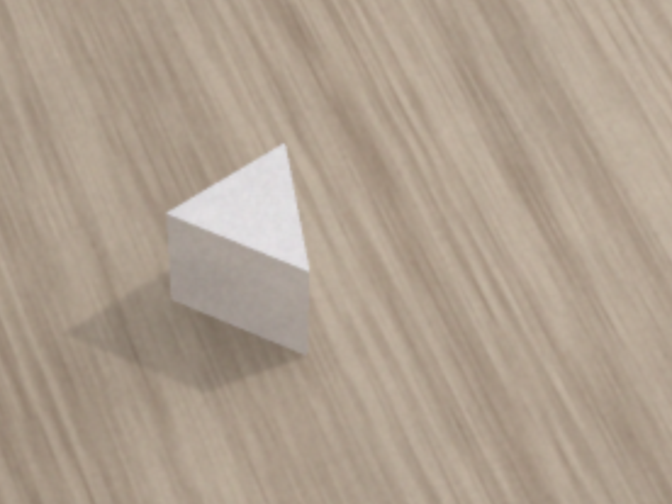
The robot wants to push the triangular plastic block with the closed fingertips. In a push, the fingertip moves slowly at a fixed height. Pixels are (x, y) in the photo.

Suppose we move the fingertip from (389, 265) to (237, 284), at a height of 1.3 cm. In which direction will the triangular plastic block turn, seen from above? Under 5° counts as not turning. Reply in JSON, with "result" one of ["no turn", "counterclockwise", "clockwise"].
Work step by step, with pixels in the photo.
In the photo, it goes mostly left.
The center of mass is at (253, 252). Projected to the push's height, it's at (253, 263).
The push's line passes below the center of mass.
Pushing left, below the center of mass, turns it clockwise.
Answer: {"result": "clockwise"}
